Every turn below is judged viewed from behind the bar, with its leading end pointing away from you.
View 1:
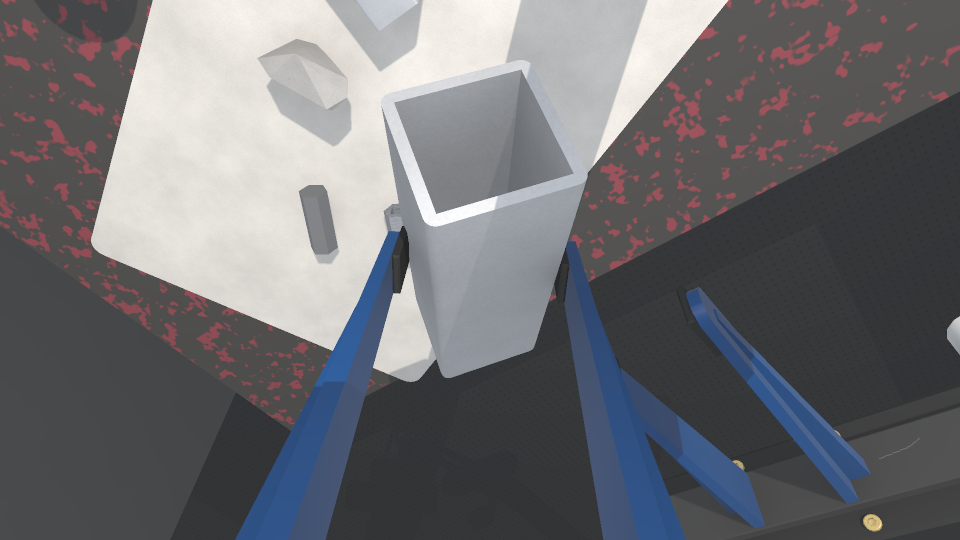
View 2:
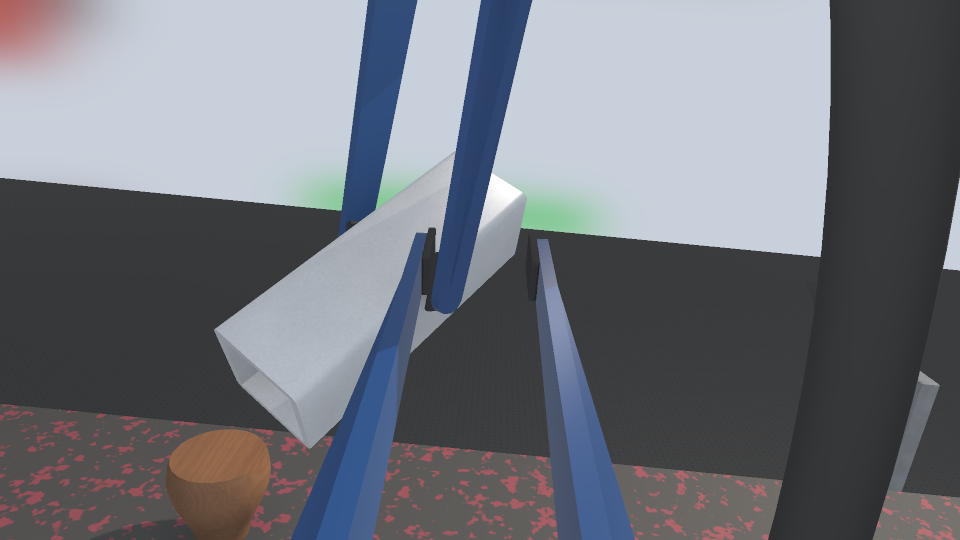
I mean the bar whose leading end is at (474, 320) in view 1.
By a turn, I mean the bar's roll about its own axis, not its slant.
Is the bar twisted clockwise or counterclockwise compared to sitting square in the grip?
counterclockwise
